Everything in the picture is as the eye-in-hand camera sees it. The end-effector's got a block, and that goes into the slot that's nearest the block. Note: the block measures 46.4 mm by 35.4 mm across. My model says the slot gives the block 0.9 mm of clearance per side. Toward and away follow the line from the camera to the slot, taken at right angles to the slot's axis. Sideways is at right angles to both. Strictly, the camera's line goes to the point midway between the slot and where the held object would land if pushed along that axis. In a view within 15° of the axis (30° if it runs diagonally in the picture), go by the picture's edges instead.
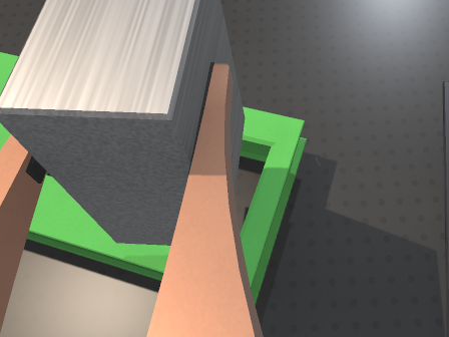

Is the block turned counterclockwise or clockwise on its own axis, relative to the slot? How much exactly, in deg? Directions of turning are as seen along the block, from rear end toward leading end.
counterclockwise, 13°
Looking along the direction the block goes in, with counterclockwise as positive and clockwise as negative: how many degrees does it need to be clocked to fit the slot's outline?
-13°
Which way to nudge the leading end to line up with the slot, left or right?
right
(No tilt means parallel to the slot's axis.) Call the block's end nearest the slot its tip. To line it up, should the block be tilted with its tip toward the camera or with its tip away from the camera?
Tilt it 2° with its tip toward the camera.
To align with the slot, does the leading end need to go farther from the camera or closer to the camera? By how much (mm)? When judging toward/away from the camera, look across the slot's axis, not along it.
farther, 7.1 mm
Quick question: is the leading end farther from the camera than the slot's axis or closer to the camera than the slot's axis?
closer
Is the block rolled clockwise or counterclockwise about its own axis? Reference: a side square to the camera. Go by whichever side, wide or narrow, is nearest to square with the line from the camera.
clockwise
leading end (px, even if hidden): (186, 176)
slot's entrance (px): (207, 187)
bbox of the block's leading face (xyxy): [120, 117, 242, 246]
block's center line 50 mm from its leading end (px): (150, 101)
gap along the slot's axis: 30.1 mm
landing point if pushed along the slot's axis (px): (204, 209)
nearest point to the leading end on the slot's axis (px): (191, 153)
